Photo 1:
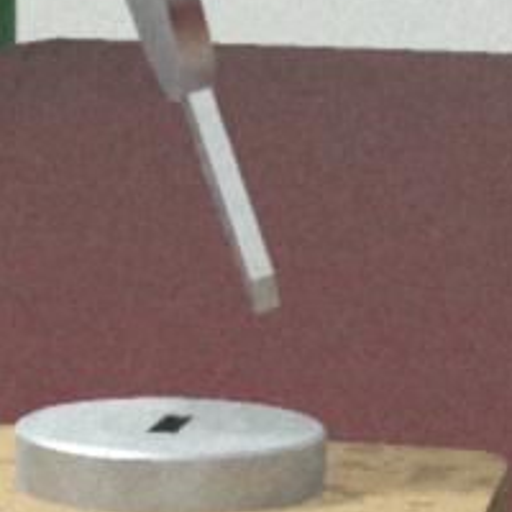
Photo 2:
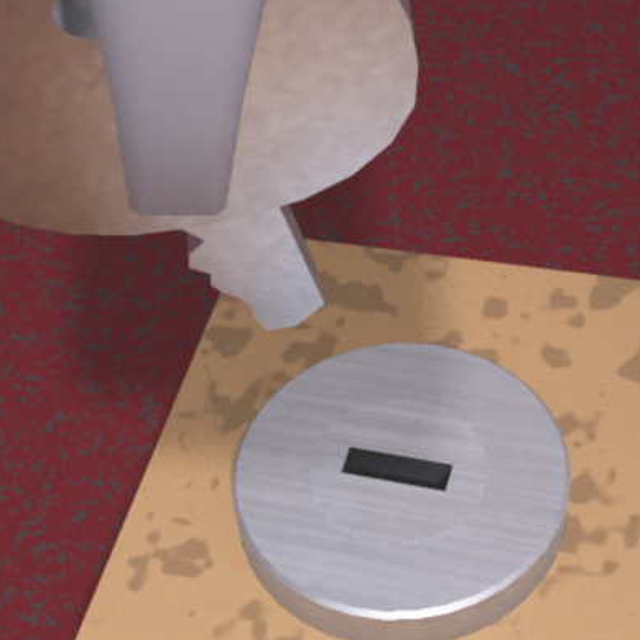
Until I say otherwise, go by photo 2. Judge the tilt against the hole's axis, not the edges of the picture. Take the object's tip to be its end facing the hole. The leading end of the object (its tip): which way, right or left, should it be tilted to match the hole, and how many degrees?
Left, 7.5°
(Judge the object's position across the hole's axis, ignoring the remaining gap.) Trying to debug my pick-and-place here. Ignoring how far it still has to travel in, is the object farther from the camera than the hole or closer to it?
Farther
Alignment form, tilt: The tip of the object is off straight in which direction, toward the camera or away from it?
The tip is off straight by 18.7° away from the camera.
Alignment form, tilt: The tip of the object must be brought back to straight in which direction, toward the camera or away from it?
The tip must be brought back 18.7° toward the camera.
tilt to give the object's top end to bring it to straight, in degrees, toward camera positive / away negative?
-18.7°
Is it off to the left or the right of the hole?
left
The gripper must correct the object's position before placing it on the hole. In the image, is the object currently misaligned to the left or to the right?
To the left
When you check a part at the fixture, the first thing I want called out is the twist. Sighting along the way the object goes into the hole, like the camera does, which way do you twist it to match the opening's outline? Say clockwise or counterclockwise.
clockwise
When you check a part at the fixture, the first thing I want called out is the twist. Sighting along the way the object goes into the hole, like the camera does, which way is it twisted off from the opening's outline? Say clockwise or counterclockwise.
counterclockwise
